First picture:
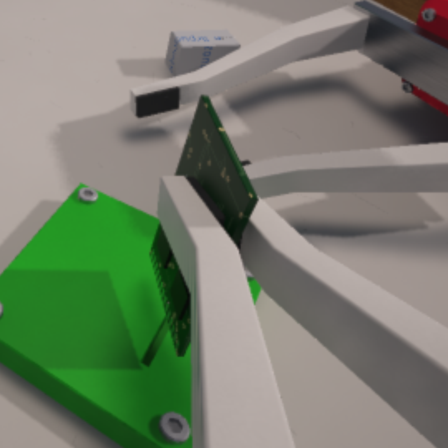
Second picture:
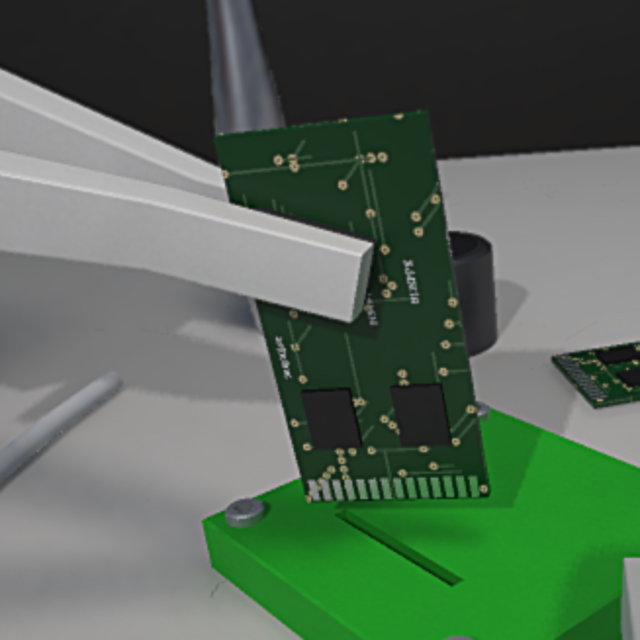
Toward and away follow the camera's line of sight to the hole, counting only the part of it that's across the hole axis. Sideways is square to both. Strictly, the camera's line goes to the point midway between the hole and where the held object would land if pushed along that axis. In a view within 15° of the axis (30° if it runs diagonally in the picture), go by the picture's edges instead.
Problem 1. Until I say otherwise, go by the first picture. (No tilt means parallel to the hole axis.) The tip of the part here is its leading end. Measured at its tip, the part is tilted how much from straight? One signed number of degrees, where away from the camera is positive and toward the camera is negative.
+3°

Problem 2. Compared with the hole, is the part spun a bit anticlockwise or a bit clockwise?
anticlockwise

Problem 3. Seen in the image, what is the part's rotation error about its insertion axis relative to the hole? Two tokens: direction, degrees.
anticlockwise 37

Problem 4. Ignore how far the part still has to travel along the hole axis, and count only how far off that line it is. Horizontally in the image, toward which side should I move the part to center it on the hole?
The right.

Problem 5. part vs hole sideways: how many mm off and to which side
2.0 mm, left

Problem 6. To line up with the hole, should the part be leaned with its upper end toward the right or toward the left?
Its upper end should be leaned toward the left.

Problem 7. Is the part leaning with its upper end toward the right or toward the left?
Its upper end is leaning toward the right.
